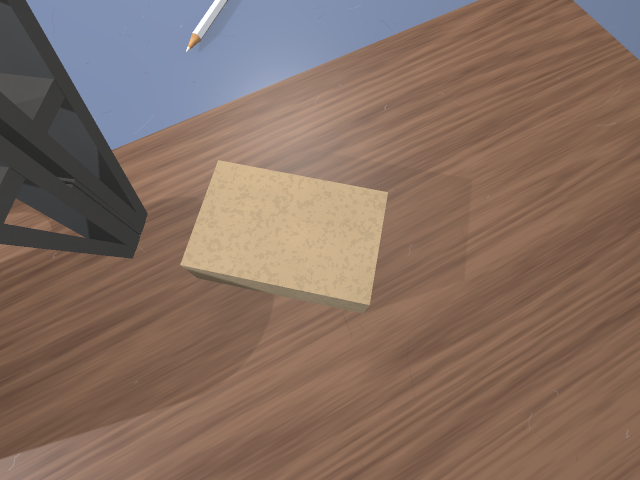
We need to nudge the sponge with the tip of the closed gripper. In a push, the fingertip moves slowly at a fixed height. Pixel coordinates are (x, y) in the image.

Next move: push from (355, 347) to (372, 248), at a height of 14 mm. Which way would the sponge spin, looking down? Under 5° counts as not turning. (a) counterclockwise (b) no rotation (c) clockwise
a
